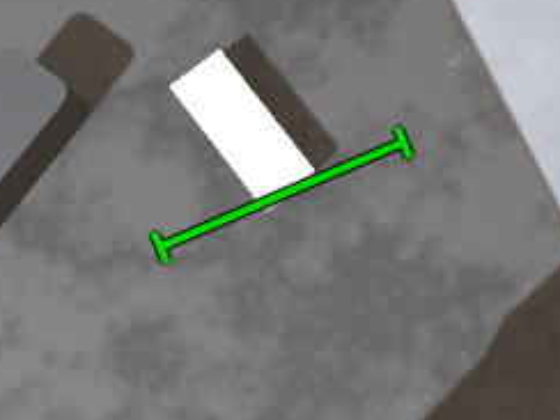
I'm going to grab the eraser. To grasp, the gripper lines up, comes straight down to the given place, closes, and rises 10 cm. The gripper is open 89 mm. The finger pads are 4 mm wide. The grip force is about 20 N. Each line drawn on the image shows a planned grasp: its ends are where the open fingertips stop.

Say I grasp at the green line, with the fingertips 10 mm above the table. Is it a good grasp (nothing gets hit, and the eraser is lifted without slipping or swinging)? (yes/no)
no
